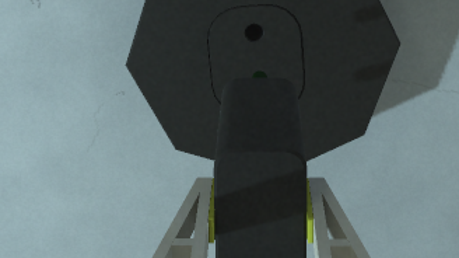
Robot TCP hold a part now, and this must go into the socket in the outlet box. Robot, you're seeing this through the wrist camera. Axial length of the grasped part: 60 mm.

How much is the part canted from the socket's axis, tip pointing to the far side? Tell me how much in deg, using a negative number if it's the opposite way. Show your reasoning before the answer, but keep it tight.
If it were straight, the part would be seen about 26° from end-on
It's seen about 24° from end-on
Its rear end leans 26 - 24 = 2° to the near side, so its tip points to the far side
Final answer: +2
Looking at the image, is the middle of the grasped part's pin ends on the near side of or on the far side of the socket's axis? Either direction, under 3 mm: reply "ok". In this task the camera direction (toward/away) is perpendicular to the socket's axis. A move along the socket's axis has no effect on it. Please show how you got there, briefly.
Tip at [259, 108], socket at [256, 60]
Gap along the axis ≈ 26.2 mm
Pushed straight in, it lands at [257, 71]
Its miss has a component of 11.1 px to the far side
Scale that way ≈ 2.91 px/mm
Offset = 11.1 / 2.91 = 3.8 mm
Final answer: Far side
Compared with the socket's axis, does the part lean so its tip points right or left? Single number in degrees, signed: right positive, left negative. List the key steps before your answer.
Tip at [259, 108]
50 mm back along its center line: [260, 197]
If it were straight, that would be at [266, 205]
The difference has a component of 5.6 px left
At about 4.38 px/mm, that's 5.6 / 4.38 = 1.3 mm
Its rear end leans asin(1.3 / 50) = 1° that way, so its tip points right
Final answer: +1
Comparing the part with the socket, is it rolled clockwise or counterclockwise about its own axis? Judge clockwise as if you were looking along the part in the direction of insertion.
Clockwise
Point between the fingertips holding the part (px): [260, 188]
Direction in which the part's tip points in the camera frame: [0.02, -0.23, 0.97]
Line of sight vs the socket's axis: 23 deg
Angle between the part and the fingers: 0 deg
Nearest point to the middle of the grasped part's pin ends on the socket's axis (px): [259, 96]
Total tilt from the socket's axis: 3 deg
